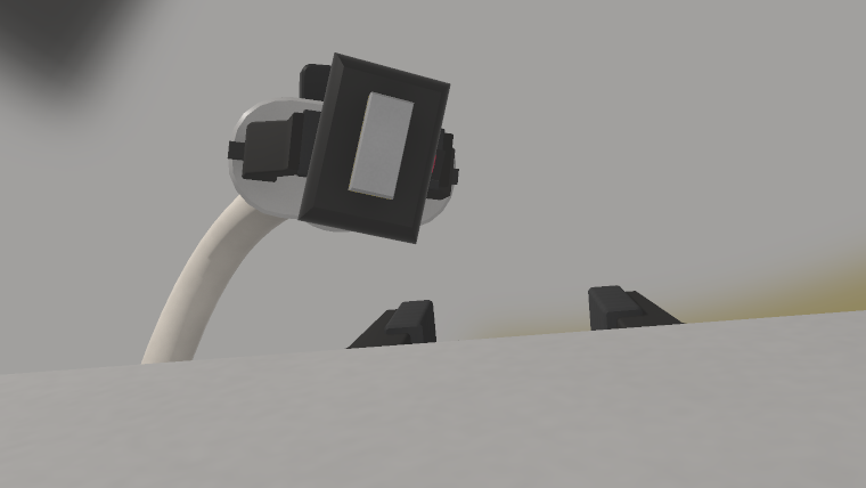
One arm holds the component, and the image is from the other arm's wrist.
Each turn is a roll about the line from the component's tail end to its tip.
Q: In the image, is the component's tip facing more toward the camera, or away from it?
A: Toward
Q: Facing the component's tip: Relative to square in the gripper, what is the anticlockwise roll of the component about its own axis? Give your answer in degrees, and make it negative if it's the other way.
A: -6.4
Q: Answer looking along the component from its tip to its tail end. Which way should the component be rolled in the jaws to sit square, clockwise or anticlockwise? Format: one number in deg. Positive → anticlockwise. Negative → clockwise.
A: 6.4
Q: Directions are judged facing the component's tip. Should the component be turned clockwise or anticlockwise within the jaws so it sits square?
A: Anticlockwise
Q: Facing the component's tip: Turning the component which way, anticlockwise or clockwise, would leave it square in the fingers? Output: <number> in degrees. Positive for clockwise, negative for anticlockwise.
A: -6.4
